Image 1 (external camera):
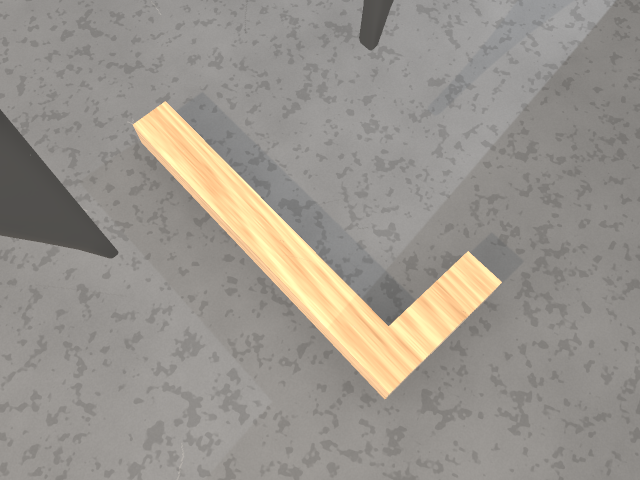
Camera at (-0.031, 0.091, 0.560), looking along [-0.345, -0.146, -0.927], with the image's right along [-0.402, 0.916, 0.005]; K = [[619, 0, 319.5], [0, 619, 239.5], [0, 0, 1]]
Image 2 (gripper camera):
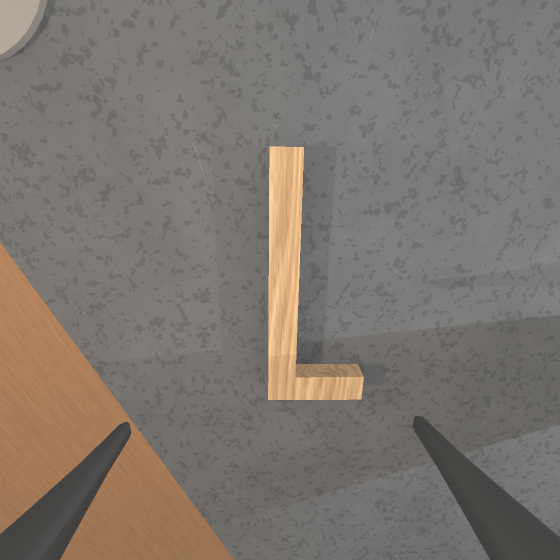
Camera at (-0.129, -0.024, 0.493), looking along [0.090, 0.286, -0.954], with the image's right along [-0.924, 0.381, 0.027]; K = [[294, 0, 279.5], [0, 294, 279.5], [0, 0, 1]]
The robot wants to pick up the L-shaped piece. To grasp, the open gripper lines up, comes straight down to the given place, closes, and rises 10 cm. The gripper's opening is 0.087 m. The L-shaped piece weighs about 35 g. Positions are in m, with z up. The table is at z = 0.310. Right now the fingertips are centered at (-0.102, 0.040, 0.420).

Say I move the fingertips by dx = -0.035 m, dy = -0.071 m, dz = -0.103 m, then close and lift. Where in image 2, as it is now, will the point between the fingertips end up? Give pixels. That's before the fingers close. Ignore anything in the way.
(280, 170)

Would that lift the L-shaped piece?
Yes
